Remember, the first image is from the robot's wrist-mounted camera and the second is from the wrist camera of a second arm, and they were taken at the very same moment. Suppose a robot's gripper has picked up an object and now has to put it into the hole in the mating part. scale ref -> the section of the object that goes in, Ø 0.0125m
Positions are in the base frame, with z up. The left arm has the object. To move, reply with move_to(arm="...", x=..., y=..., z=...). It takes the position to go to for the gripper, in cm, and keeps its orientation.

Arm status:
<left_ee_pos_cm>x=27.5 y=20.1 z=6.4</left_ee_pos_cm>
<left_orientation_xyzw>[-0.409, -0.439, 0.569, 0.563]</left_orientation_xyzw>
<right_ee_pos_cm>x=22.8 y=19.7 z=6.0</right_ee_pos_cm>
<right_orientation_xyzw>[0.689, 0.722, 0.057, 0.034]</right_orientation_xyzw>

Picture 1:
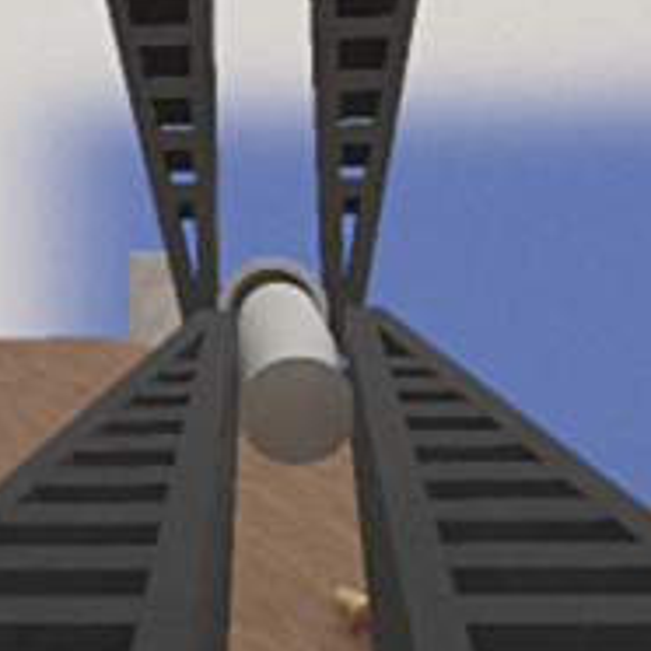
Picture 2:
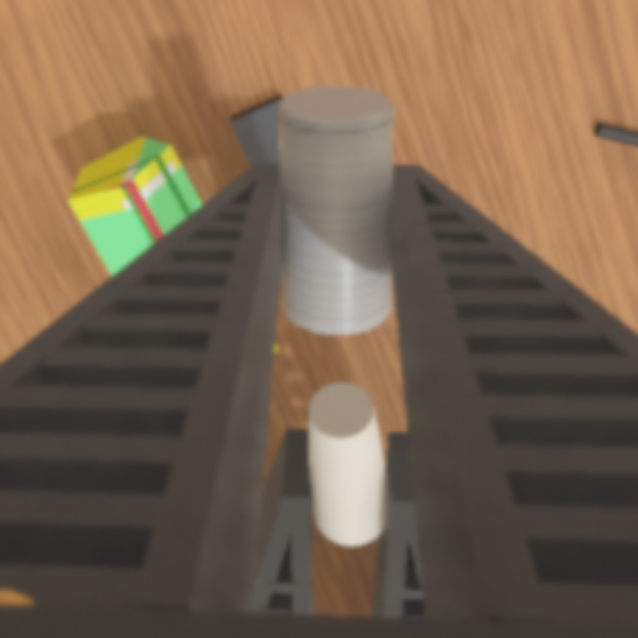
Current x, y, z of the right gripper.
x=22.8 y=19.7 z=6.0

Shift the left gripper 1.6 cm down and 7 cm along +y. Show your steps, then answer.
Now at x=27.5 y=20.1 z=6.4
Move by x=0.0 y=7.0 z=-1.6
x: 27.5 + 0.0 = 27.5
y: 20.1 + 7.0 = 27.1
z: 6.4 - 1.6 = 4.8
Final answer: move_to(arm="left", x=27.5, y=27.1, z=4.8)
